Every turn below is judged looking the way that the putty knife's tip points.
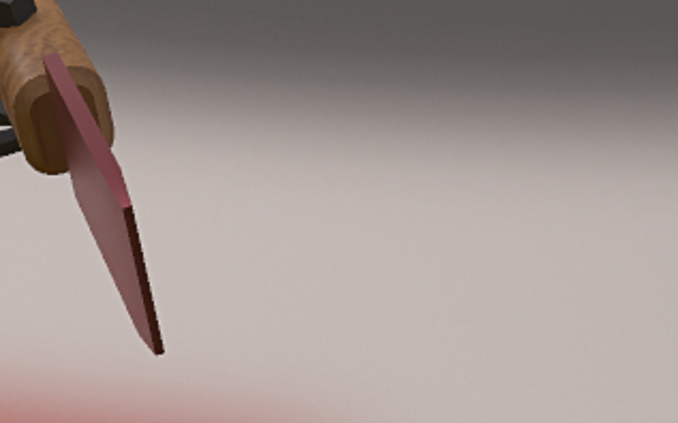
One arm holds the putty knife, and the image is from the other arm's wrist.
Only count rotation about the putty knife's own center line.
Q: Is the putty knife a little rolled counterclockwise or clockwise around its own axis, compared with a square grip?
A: Counterclockwise
